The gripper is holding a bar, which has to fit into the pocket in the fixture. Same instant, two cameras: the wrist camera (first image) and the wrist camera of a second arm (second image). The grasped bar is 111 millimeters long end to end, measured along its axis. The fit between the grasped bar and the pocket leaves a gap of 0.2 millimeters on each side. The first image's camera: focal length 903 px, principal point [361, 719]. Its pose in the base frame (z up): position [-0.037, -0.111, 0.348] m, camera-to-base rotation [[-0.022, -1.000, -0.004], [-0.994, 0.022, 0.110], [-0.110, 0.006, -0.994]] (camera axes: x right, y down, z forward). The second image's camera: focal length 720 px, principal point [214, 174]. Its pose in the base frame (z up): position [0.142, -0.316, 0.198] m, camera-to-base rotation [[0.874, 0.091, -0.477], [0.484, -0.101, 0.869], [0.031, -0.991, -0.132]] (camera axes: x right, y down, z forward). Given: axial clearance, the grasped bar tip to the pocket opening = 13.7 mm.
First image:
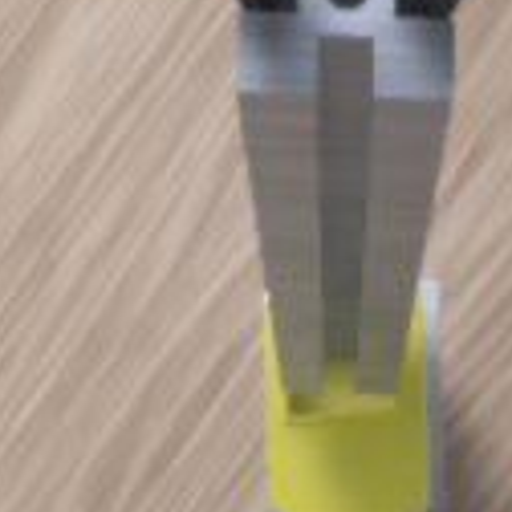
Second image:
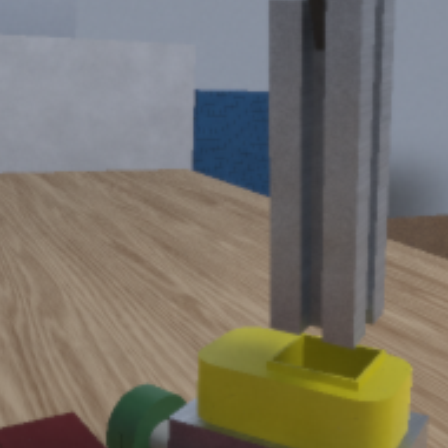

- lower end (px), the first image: [340, 336]
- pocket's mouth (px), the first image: [339, 358]
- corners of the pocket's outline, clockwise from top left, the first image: [283, 307], [393, 299], [395, 410], [286, 416]
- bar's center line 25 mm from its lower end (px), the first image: [341, 290]
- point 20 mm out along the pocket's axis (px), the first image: [328, 327]
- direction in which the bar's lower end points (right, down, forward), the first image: [-0.03, 0.01, 1.00]
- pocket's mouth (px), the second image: [327, 355]
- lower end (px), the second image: [328, 320]
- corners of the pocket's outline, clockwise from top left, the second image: [271, 360], [304, 334], [381, 350], [355, 379]
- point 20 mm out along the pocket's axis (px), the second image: [330, 301]
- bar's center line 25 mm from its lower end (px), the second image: [329, 254]
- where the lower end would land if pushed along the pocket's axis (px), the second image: [326, 357]
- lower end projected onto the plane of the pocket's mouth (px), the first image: [347, 357]
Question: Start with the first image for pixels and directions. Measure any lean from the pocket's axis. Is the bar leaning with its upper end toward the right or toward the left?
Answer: Its upper end is leaning toward the right.
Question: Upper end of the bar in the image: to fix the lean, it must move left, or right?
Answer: left
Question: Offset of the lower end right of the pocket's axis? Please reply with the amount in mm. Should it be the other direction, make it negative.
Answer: 2.2
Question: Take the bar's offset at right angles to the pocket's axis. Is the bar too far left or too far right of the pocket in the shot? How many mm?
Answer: Right, 2.2 mm
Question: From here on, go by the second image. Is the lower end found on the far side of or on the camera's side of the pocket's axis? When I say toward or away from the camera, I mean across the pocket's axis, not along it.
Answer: camera's side
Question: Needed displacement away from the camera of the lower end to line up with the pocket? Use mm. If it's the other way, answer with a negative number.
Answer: 2.2
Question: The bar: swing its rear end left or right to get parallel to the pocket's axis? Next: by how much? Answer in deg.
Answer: 1.9° right
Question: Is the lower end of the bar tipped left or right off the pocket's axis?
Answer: right
